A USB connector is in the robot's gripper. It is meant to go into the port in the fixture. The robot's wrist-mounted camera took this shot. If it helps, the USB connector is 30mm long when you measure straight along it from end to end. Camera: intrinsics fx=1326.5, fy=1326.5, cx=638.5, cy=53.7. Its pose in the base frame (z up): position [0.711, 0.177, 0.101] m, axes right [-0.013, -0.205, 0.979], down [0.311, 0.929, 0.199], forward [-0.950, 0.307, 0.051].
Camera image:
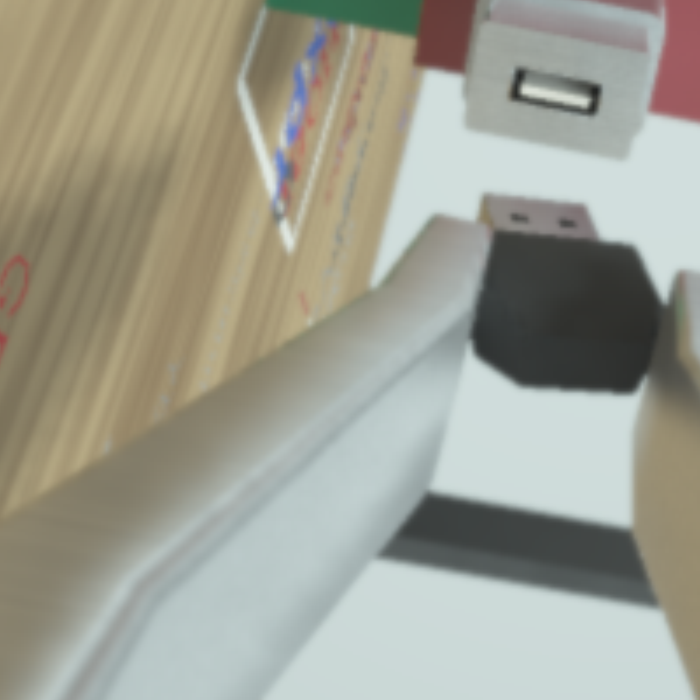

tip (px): (530, 215)
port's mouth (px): (555, 92)
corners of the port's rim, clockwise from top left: (514, 66), (603, 84), (596, 117), (508, 100)
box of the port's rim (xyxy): [508, 66, 603, 117]
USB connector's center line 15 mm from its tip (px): (554, 283)
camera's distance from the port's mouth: 18.7 cm
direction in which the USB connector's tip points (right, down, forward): [-0.23, -0.35, 0.91]
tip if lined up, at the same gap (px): (529, 214)
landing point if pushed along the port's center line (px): (556, 92)
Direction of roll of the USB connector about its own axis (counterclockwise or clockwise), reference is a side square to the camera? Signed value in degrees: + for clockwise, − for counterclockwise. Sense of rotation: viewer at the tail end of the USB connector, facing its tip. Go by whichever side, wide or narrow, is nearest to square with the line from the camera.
29
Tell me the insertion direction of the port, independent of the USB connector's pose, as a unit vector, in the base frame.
[-1.00, 0.00, 0.00]
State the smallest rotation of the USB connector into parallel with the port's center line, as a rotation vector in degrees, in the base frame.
[0, 15, 0]
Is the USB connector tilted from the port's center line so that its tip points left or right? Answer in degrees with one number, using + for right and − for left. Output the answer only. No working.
-15
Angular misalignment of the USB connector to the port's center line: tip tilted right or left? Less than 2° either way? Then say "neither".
left
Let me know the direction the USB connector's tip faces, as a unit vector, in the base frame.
[-0.97, 0.00, -0.25]
